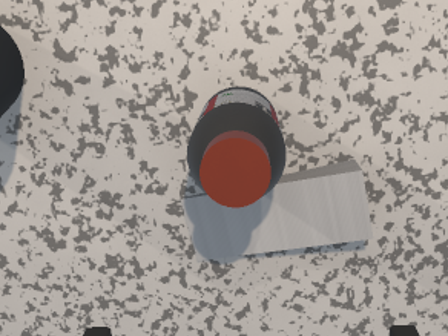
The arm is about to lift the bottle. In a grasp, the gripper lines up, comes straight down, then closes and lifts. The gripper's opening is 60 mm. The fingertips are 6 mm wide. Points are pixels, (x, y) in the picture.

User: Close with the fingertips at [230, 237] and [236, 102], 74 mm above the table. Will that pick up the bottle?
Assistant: Yes
